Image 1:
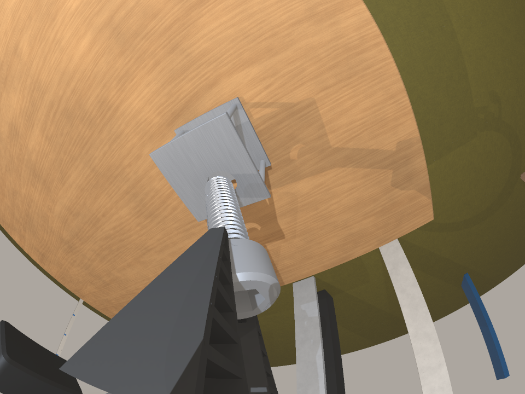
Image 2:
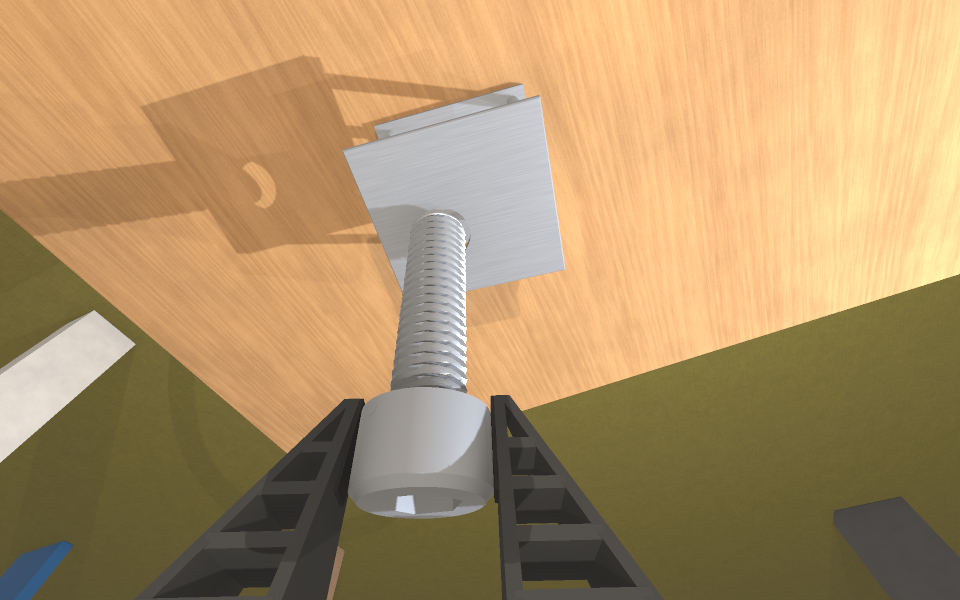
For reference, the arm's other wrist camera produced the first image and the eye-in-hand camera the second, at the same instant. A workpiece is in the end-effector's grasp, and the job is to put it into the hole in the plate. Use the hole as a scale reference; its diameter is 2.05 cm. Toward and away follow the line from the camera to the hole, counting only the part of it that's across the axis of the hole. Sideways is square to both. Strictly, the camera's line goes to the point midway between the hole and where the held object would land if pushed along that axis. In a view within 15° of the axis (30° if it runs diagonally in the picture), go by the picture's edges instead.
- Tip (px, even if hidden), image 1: (219, 188)
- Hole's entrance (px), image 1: (221, 184)
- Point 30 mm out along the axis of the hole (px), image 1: (212, 212)
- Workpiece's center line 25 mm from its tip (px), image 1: (222, 208)
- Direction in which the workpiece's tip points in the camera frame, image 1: [-0.24, -0.52, 0.82]
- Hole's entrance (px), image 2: (442, 234)
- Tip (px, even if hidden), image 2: (438, 233)
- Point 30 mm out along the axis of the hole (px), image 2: (436, 274)
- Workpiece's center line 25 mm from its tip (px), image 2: (435, 284)
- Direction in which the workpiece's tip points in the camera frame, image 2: [-0.03, -0.76, 0.65]
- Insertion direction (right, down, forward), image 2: [-0.01, -0.54, 0.84]
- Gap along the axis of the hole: 2.8 mm
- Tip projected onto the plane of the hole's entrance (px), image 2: (438, 230)
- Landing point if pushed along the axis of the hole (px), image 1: (219, 186)
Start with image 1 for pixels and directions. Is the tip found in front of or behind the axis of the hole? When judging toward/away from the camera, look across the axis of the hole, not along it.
Behind
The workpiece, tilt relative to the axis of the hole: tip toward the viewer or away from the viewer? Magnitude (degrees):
Away, 10 degrees
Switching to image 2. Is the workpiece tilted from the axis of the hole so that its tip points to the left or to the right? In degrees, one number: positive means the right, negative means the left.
-5
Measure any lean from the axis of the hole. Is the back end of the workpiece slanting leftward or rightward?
It slants rightward.
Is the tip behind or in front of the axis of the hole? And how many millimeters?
In front, 1.6 mm
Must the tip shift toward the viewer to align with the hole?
No
